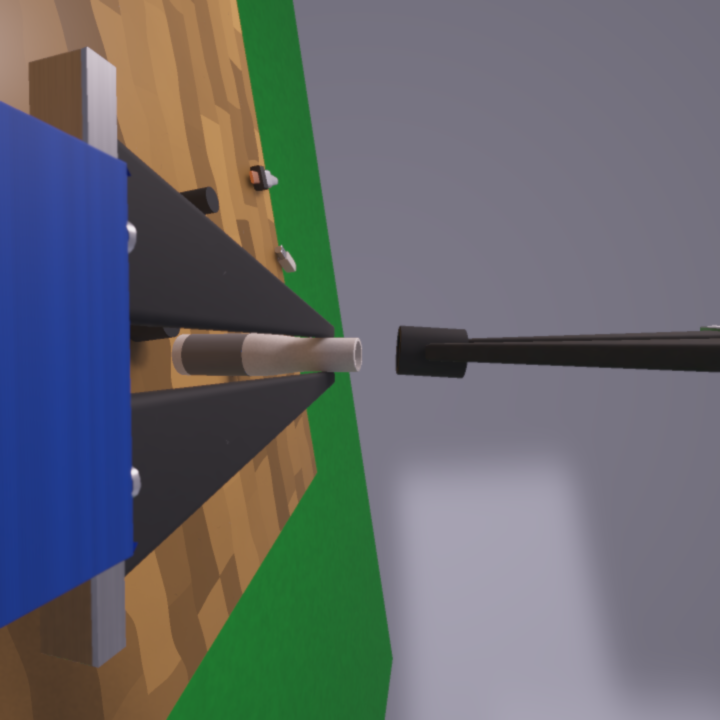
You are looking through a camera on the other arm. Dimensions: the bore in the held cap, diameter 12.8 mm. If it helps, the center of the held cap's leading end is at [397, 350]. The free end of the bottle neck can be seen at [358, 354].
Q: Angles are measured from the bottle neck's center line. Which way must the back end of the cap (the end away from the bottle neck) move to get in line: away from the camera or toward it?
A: Toward it
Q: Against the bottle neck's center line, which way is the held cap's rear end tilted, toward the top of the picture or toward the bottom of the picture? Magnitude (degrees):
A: 3° down
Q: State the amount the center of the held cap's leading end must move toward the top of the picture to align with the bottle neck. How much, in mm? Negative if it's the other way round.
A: -1.7
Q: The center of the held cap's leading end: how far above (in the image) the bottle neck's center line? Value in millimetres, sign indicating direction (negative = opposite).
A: 1.7
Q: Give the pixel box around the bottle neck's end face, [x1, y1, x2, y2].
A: [354, 337, 362, 371]
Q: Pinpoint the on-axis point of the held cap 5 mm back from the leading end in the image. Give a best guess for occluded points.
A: [412, 350]
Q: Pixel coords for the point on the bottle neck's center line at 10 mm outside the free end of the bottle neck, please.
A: [386, 354]
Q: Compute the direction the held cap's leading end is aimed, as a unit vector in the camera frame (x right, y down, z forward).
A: [-1.00, -0.06, 0.00]
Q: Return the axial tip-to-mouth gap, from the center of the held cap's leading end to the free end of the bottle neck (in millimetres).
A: 13.9
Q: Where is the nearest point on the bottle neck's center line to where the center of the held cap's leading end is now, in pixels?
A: [397, 354]
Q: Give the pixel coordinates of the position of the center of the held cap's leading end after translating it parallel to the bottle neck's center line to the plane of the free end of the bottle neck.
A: [358, 350]
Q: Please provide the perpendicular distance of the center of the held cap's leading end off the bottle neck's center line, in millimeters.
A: 1.7
